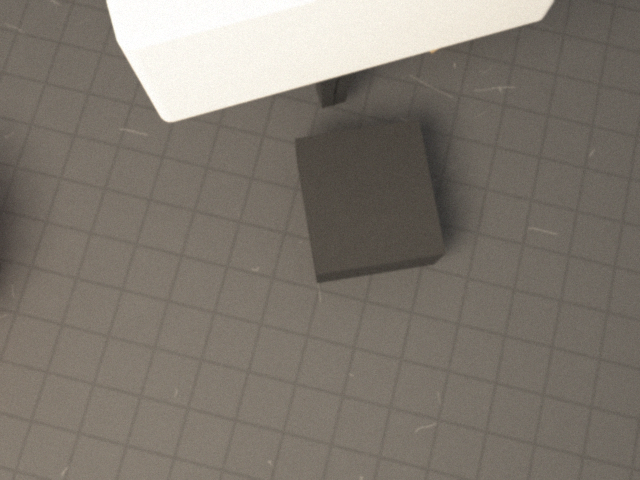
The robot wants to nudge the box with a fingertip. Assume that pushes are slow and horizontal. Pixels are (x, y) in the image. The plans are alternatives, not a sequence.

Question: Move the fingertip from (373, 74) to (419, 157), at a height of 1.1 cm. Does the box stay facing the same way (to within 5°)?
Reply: No.

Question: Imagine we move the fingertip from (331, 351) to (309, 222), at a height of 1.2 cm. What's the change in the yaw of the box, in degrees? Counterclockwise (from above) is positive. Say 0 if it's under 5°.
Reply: -31

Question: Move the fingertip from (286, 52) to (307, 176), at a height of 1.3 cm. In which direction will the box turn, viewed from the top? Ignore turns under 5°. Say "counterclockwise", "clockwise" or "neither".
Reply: counterclockwise

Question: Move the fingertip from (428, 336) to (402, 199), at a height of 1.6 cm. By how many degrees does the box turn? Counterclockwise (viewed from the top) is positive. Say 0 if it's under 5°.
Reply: 28

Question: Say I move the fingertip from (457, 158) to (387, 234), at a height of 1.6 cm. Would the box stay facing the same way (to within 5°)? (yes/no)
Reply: no

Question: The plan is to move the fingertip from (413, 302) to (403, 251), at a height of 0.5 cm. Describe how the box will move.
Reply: It slides, and turns counterclockwise by about 10° (seen from above).

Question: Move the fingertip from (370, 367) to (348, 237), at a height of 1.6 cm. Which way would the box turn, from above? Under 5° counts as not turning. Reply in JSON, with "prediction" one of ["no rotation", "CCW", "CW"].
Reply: {"prediction": "CW"}
